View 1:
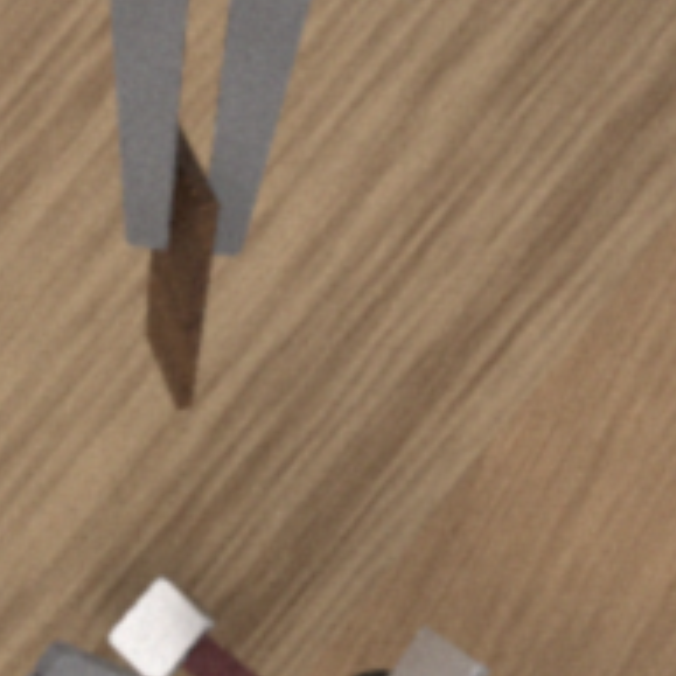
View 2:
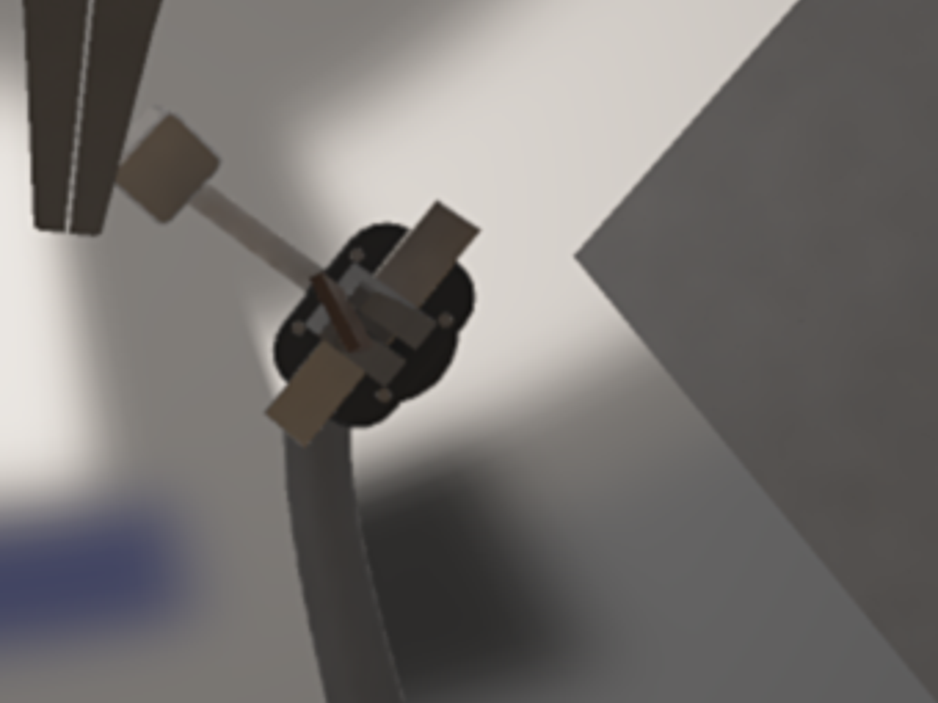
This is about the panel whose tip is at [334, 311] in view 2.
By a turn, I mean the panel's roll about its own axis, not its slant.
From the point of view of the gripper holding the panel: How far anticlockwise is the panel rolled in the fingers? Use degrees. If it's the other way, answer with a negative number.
25
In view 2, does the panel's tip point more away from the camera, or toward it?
Toward
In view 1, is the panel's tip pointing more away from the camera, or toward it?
Away
